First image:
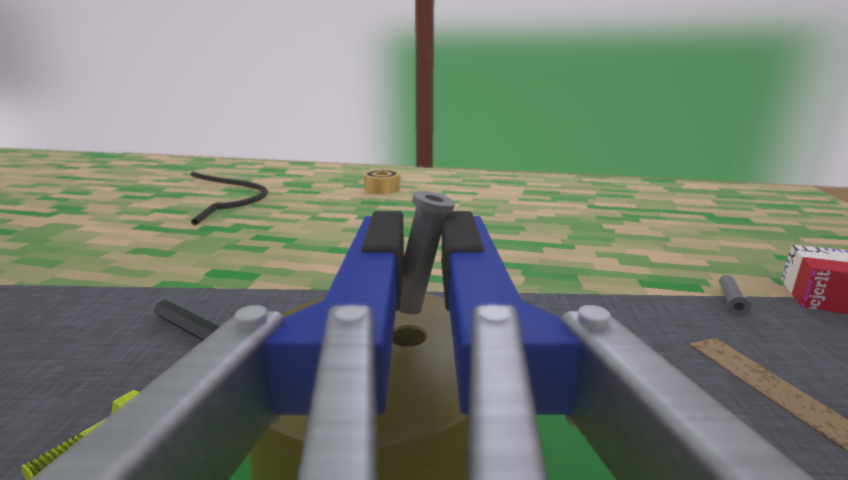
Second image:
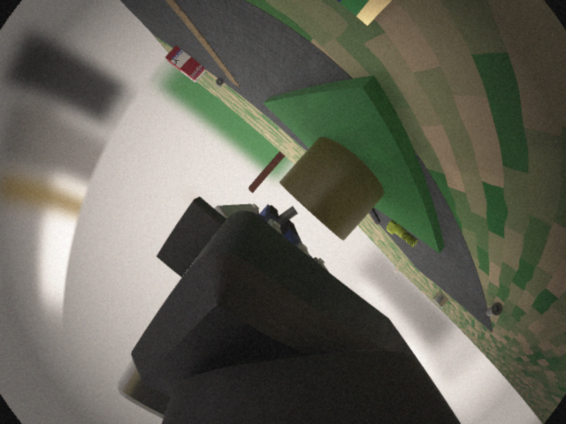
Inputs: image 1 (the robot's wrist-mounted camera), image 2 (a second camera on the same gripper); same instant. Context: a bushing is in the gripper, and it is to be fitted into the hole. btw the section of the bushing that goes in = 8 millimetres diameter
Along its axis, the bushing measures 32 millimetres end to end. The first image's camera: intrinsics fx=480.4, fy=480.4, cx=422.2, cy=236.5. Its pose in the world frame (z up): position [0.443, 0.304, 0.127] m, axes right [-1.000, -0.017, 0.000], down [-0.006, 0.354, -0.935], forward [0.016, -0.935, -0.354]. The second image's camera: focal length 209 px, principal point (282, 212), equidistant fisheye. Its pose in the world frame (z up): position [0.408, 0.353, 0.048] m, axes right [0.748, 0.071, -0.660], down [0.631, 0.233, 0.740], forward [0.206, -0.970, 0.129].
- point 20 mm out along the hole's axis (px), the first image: (407, 269)
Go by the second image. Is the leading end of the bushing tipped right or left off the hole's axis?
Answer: right
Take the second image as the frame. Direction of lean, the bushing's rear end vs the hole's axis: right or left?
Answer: left
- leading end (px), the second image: (295, 209)
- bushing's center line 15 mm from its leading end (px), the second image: (280, 220)
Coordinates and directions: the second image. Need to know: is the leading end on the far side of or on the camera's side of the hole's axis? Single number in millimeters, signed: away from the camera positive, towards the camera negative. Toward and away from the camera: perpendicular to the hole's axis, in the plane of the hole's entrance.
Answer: 1.8
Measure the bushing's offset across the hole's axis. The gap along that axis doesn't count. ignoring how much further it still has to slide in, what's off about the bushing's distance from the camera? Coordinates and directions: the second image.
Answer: it's too far
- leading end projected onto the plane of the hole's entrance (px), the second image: (302, 202)
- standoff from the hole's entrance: 8.0 mm
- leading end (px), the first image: (407, 306)
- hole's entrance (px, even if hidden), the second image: (302, 202)
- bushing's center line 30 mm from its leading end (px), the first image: (432, 204)
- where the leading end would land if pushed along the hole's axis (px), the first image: (407, 331)
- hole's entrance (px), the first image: (408, 335)
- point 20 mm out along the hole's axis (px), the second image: (285, 220)
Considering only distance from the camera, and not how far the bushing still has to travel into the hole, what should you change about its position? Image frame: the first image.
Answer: Move it closer to the camera
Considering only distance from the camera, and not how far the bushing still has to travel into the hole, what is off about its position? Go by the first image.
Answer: It is too far from the camera
